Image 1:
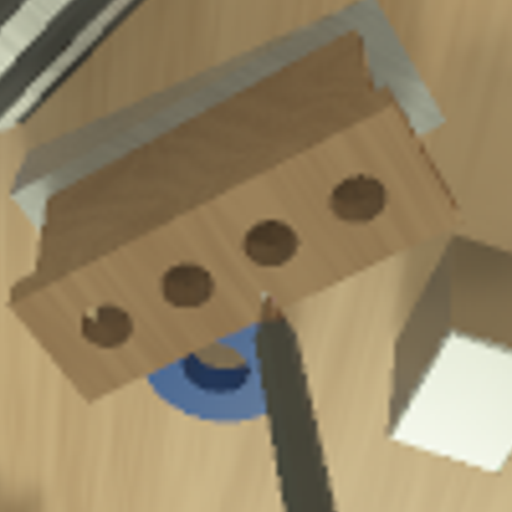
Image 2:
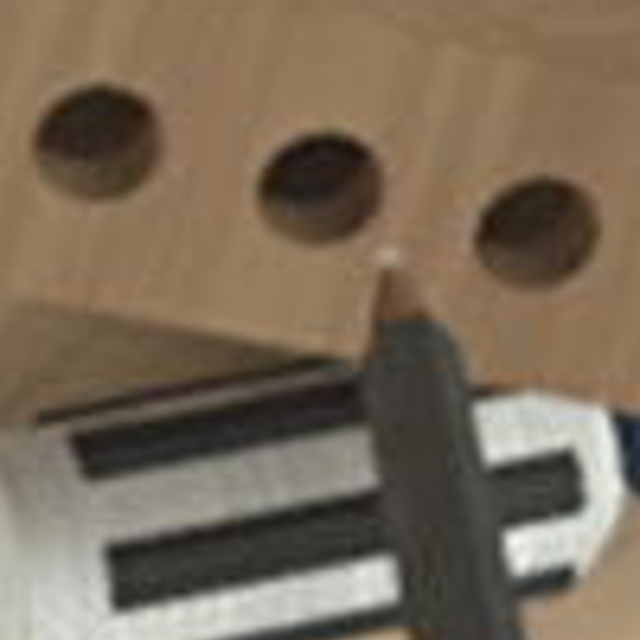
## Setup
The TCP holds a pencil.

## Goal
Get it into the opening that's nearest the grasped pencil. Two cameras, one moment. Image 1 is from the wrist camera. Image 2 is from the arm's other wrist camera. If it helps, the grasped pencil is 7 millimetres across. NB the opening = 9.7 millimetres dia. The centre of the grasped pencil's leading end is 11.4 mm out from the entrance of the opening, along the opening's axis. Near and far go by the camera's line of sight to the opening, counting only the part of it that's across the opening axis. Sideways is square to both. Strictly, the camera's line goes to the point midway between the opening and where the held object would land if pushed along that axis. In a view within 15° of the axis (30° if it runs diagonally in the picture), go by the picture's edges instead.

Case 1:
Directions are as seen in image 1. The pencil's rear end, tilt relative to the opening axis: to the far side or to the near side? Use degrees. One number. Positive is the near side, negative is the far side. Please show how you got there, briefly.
Leading end at (266, 292)
50 mm back along its center line: (301, 468)
If it were straight, that would be at (284, 491)
The difference has a component of 20.6 px to the near side
At about 5.34 px/mm, that's 20.6 / 5.34 = 3.9 mm
Its rear end leans asin(3.9 / 50) = 4° that way, so its leading end points to the far side
=> 4

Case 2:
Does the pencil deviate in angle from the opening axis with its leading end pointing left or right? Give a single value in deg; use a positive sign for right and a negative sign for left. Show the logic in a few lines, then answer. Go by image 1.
Leading end at (266, 292)
50 mm back along its center line: (301, 468)
If it were straight, that would be at (284, 491)
The difference has a component of 19.1 px right
At about 7.16 px/mm, that's 19.1 / 7.16 = 2.7 mm
Its rear end leans asin(2.7 / 50) = 3° that way, so its leading end points left
=> -3

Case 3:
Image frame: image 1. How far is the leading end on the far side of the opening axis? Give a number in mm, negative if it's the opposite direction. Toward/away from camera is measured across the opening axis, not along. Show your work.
Image 1: leading end at (266, 292), opening at (270, 243)
Image 2: leading end at (387, 251), opening at (321, 190)
Let g be the gap along the axis, d the offset away from image 1's camera, and s the offset to the right in image 1
s ≈ -1.5 mm
In image 1 it looks 8.1 mm out along the axis: 0.54 g + 0.84 d = 8.1
In image 2 it looks 5.7 mm out along the axis: 0.48 g - 0.42 d - 0.77 s = 5.7
Solving: g = 11.5 mm, d = 2.3 mm
=> 2.3

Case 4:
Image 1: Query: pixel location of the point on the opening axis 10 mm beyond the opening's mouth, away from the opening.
(273, 275)

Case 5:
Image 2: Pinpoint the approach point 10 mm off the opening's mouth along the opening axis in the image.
(345, 253)

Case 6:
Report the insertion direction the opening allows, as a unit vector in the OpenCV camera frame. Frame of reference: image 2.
[-0.09, -0.48, 0.87]

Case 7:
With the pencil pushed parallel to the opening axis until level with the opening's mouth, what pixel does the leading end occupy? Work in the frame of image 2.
(357, 179)

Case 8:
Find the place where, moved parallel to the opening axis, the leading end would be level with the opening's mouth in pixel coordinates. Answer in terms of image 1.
(263, 255)
